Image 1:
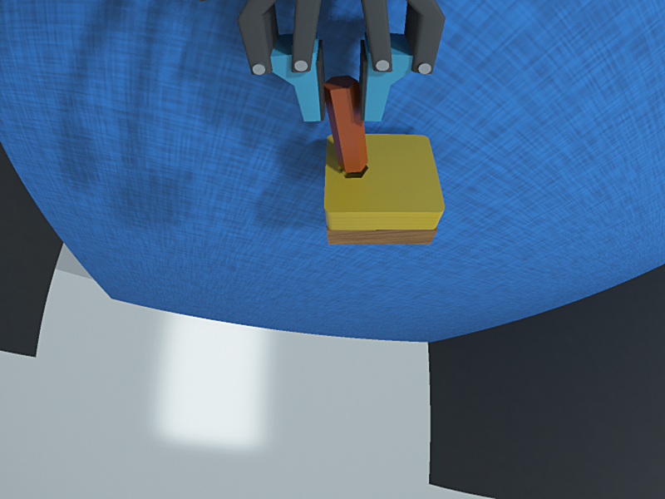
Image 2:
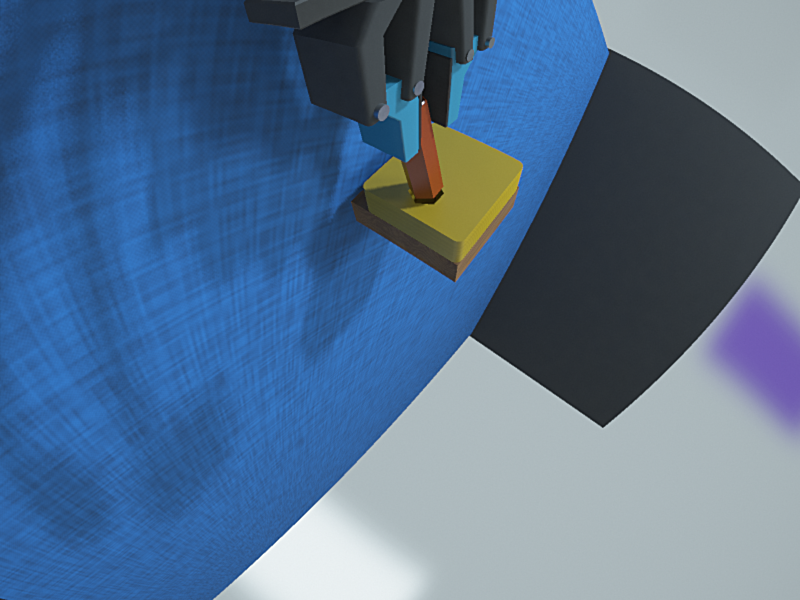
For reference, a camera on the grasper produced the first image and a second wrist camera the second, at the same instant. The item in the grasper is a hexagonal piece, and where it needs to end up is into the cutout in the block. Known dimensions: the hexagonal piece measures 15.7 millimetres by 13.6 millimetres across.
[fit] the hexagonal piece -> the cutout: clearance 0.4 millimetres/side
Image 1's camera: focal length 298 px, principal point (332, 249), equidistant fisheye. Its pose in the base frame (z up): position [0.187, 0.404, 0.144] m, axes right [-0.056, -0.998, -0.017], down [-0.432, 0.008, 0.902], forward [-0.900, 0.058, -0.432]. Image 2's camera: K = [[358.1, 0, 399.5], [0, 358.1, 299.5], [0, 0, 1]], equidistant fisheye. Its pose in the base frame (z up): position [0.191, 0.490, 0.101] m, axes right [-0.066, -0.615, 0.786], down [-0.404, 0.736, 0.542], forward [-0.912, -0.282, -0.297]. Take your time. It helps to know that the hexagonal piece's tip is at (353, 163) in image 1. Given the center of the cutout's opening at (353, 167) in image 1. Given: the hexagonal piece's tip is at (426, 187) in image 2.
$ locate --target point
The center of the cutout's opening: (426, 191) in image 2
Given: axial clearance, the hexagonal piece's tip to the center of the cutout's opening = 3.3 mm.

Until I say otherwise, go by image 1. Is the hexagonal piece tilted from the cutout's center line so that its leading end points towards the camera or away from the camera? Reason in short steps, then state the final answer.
Leading end at (353, 163)
30 mm back along its center line: (345, 116)
If it were straight, that would be at (352, 120)
The difference has a component of 4.1 px away from the camera
At about 1.36 px/mm, that's 4.1 / 1.36 = 3.0 mm
Its tail end leans asin(3.0 / 30) = 6° that way, so its leading end points towards the camera
Answer: towards
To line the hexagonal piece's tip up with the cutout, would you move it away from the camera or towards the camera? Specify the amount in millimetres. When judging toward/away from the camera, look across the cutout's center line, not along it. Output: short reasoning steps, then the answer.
Image 1: leading end at (353, 163), cutout at (353, 167)
Image 2: leading end at (426, 187), cutout at (426, 191)
Let g be the gap along the axis, d the offset away from image 1's camera, and s the offset to the right in image 1
s ≈ 0.0 mm
In image 1 it looks 2.1 mm out along the axis: 0.66 g + 0.75 d = 2.1
In image 2 it looks 0.1 mm across the axis (right is positive): -0.79 d + 0.61 s = 0.1
Solving: g = 3.3 mm, d = -0.1 mm
Answer: away, 0.1 mm
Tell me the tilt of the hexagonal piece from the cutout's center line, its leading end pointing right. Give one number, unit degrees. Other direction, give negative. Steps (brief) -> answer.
Leading end at (353, 163)
30 mm back along its center line: (345, 116)
If it were straight, that would be at (352, 120)
The difference has a component of 7.2 px left
At about 2.21 px/mm, that's 7.2 / 2.21 = 3.3 mm
Its tail end leans asin(3.3 / 30) = 6° that way, so its leading end points right
Answer: 6
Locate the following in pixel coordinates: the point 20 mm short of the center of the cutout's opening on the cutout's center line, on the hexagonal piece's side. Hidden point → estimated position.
(353, 140)
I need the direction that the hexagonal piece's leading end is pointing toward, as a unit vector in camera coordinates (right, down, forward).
[0.16, 0.52, 0.84]
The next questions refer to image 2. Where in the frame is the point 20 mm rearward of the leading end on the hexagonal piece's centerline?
(418, 156)
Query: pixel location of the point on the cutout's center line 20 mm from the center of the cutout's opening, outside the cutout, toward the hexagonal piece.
(425, 160)
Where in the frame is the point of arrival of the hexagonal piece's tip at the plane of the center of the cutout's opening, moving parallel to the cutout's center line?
(426, 192)
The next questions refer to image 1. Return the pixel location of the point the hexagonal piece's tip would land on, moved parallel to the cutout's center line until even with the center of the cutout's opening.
(353, 168)
